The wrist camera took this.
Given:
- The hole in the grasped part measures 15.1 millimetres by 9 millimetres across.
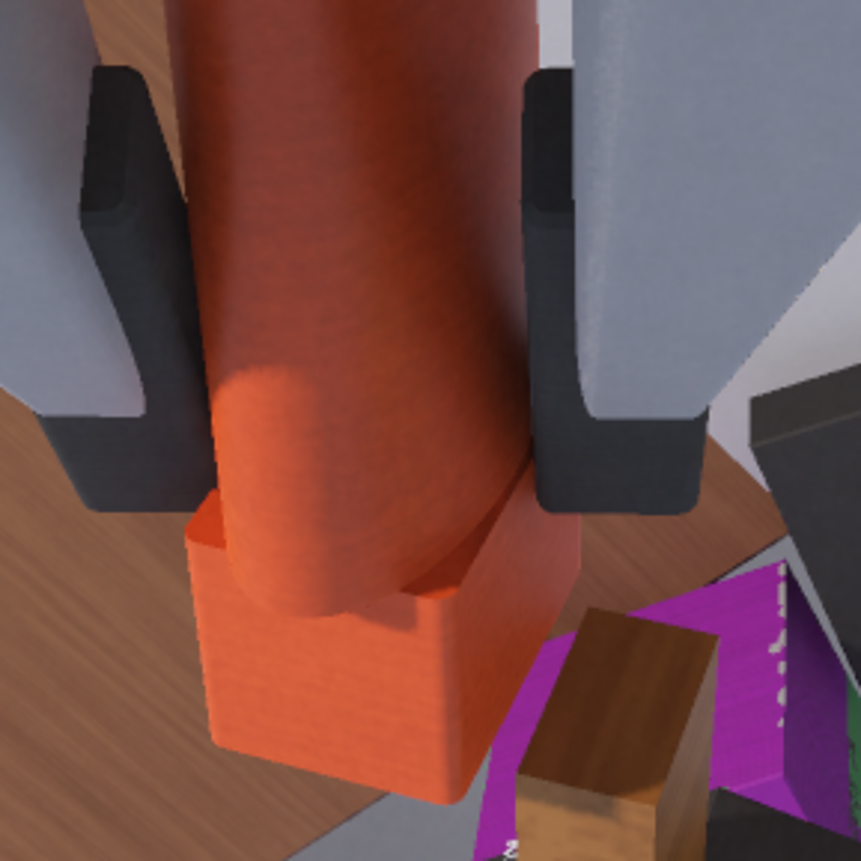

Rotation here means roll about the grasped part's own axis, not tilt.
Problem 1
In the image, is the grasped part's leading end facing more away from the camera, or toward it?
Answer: Away
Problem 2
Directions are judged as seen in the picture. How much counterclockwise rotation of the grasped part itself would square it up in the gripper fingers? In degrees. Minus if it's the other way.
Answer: +19
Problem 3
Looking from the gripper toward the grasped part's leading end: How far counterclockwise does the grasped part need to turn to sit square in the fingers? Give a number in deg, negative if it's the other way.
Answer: +19
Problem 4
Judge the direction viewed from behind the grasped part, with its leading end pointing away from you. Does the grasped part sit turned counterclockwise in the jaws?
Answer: No
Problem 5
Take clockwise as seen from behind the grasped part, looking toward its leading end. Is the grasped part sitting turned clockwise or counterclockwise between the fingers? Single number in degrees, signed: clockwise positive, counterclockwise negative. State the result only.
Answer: +19
